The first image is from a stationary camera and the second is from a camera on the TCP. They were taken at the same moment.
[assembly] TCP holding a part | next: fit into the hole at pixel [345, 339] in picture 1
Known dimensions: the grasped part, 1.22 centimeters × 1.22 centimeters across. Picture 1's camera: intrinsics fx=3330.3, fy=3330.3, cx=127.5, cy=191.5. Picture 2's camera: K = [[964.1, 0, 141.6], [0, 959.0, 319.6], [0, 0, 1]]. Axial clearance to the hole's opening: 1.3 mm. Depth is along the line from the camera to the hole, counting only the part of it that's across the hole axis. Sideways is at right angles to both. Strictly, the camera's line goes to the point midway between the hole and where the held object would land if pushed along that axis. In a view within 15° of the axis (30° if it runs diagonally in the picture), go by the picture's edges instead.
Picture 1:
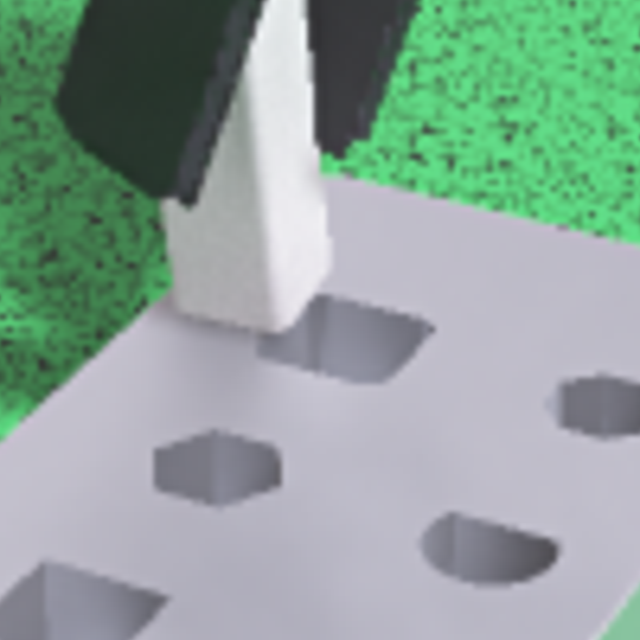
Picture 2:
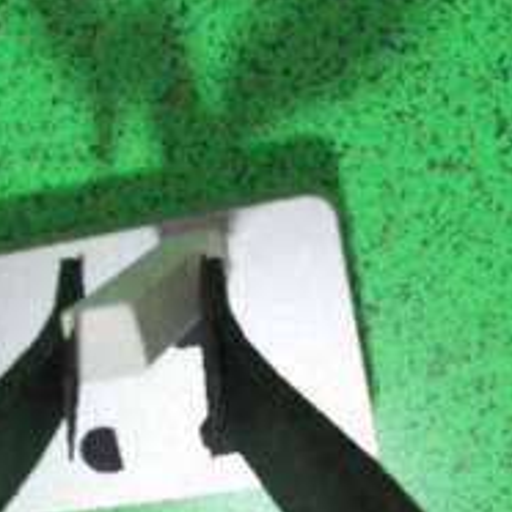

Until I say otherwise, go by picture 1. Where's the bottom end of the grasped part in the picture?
(254, 288)
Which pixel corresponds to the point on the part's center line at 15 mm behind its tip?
(238, 164)
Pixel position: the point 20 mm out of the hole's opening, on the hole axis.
(347, 150)
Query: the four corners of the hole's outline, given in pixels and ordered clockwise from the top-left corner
(246, 354), (312, 290), (443, 323), (379, 390)
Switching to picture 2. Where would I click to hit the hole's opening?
(197, 314)
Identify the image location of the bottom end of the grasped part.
(197, 261)
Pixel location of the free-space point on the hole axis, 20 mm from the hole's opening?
(185, 346)
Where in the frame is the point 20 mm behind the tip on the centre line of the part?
(164, 289)
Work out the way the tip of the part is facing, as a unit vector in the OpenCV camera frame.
[0.34, -0.31, 0.89]
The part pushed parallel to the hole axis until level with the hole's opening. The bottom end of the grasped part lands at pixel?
(198, 259)
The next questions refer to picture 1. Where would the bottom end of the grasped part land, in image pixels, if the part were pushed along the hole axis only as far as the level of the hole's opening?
(254, 299)
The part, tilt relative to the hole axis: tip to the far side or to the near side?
Far side
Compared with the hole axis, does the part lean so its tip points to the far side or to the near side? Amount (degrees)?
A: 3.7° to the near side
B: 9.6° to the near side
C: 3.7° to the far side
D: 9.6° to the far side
D
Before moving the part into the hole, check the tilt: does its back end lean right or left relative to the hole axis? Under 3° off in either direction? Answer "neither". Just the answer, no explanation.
Left
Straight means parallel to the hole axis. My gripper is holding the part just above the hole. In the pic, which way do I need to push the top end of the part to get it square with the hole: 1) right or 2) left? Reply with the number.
1
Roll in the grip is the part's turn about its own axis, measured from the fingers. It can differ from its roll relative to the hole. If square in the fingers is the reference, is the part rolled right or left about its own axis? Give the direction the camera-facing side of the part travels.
Right
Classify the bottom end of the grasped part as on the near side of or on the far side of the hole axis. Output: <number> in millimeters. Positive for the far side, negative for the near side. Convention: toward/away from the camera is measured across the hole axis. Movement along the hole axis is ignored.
7.4
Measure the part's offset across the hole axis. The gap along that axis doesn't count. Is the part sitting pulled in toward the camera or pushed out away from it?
Pushed out away from the camera, 7.4 mm.
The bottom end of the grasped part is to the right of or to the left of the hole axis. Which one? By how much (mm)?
8.7 mm left
